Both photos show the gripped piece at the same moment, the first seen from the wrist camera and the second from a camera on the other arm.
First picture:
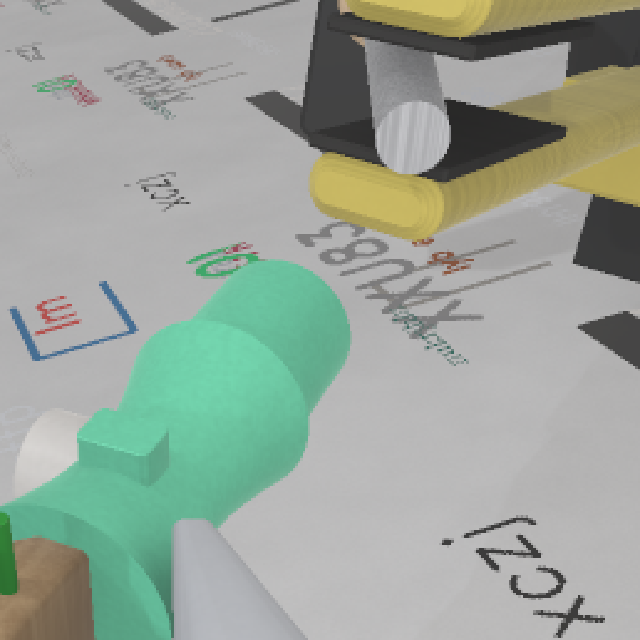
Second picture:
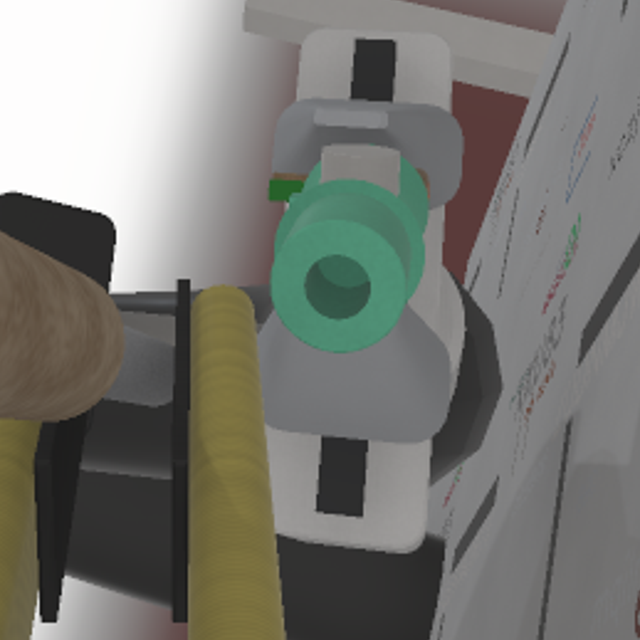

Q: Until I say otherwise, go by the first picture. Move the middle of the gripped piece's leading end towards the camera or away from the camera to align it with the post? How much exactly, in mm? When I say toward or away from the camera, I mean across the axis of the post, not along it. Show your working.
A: Leading end at (282, 327), post at (413, 138)
Gap along the axis ≈ 3.5 mm
Pushed straight on, it lands at (283, 312)
Its miss has a component of 158.2 px away from the camera
Scale that way ≈ 8.05 px/mm
Offset = 158.2 / 8.05 = 19.7 mm
Final answer: 19.7 mm towards
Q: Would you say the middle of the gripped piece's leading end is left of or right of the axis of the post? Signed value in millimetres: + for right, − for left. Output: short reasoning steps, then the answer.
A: Leading end at (282, 327), post at (413, 138)
Gap along the axis ≈ 3.5 mm
Pushed straight on, it lands at (283, 312)
Its miss has a component of 139.9 px left
Scale that way ≈ 8.69 px/mm
Offset = 139.9 / 8.69 = 16.1 mm
Final answer: -16.1
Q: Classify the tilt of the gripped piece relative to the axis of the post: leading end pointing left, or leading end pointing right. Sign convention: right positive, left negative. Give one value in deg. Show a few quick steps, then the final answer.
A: Leading end at (282, 327)
50 mm back along its center line: (82, 579)
If it were straight, that would be at (277, 615)
The difference has a component of 192.5 px left
At about 10.75 px/mm, that's 192.5 / 10.75 = 17.9 mm
Its rear end leans asin(17.9 / 50) = 21° that way, so its leading end points right
Final answer: 21
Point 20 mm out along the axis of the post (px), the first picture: (427, 221)
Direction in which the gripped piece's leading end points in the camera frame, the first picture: [0.43, -0.62, 0.66]
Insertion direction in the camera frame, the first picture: [0.07, -0.69, 0.72]
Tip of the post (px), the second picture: (154, 373)
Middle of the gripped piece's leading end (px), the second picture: (337, 287)
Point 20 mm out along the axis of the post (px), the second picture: (183, 381)
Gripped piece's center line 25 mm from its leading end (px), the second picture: (351, 244)
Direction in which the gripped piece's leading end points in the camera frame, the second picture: [-0.19, 0.12, -0.97]
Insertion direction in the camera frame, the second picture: [-0.17, -0.25, -0.95]
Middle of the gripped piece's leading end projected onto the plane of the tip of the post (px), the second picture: (335, 283)
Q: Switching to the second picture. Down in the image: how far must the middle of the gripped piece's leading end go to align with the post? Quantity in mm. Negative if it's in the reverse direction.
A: 10.8
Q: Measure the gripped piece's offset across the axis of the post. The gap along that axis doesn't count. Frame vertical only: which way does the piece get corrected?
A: Toward the bottom
